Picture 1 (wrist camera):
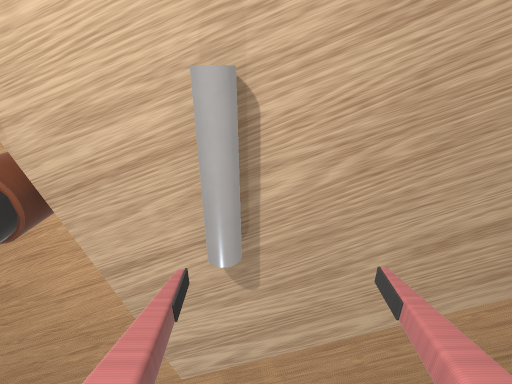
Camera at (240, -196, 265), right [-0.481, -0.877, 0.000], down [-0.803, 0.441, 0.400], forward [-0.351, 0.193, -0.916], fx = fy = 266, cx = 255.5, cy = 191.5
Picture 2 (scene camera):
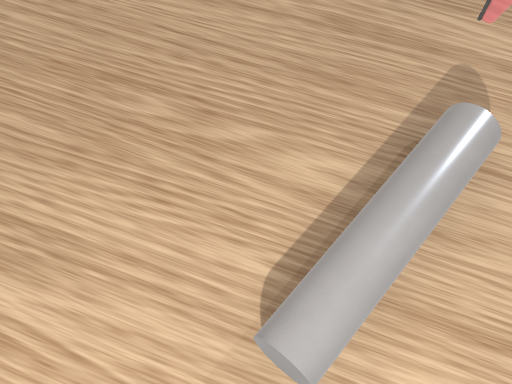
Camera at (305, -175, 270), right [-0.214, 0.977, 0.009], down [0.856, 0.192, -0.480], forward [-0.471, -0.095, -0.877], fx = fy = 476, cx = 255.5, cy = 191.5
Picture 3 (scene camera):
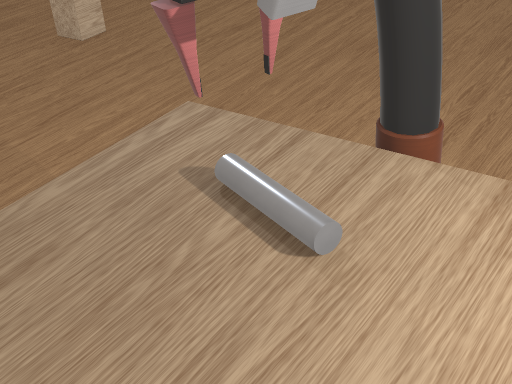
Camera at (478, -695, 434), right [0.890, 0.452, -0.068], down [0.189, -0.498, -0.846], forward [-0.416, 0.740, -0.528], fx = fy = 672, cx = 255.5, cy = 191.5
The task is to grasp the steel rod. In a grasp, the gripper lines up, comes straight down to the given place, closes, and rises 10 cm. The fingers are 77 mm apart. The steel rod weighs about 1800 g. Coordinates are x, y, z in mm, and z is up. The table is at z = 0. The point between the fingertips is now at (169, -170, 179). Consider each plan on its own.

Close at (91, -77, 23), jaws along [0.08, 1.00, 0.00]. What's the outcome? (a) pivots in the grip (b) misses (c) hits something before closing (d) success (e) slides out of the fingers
e

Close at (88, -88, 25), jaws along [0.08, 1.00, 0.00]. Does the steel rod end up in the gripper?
No

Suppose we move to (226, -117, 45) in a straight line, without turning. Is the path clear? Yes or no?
Yes
